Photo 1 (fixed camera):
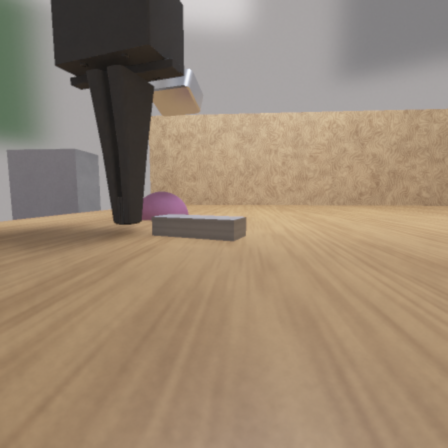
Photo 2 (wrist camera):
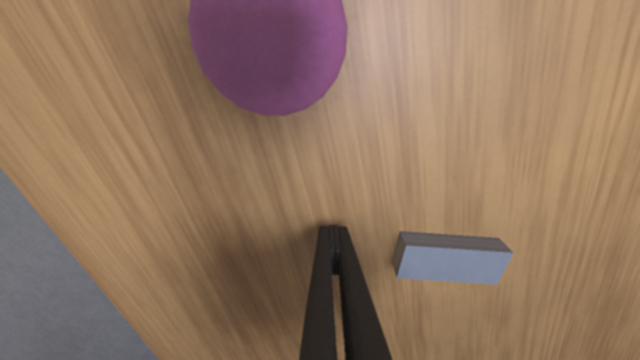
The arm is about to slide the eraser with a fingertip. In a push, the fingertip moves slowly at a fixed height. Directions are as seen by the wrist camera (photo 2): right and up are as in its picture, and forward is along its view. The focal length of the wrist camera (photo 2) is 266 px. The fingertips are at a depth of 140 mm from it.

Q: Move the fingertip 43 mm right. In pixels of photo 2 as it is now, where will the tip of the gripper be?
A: [414, 235]

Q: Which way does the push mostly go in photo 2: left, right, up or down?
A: right

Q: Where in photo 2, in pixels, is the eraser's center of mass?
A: [448, 257]

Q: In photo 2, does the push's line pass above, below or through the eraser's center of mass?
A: Above it

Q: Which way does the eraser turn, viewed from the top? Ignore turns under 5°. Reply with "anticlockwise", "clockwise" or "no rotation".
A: clockwise

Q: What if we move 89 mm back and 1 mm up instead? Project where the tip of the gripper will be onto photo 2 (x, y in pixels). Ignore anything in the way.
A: [354, 329]

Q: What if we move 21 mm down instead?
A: [332, 275]
